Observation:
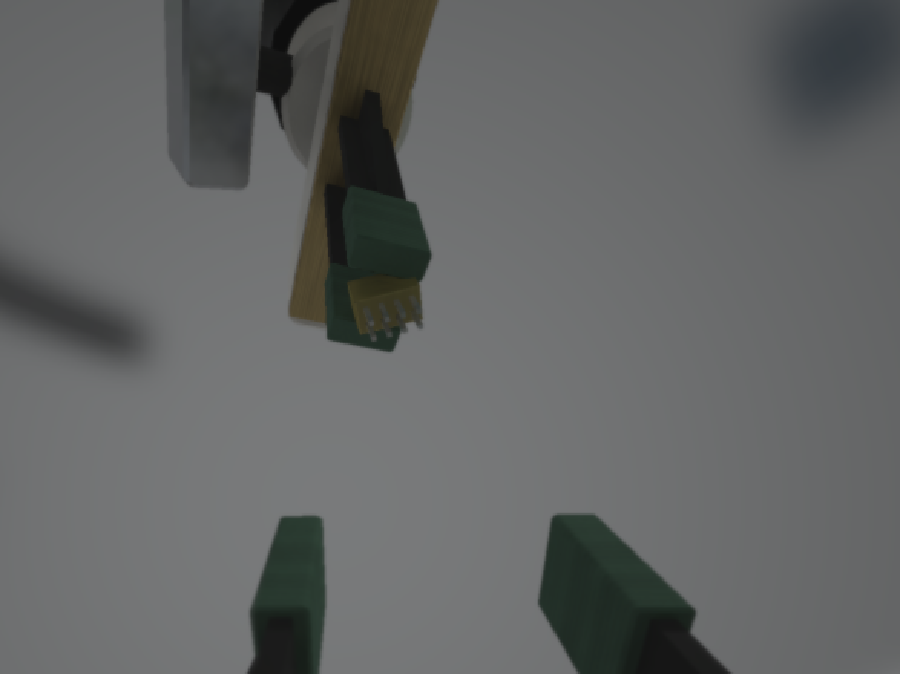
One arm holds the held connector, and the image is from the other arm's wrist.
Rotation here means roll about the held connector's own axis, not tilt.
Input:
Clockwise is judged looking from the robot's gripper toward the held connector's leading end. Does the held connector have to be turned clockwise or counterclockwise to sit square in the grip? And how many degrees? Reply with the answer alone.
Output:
25° counterclockwise
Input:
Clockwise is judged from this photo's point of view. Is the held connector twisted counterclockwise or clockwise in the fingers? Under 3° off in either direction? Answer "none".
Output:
Counterclockwise
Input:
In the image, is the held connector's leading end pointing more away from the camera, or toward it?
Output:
Toward
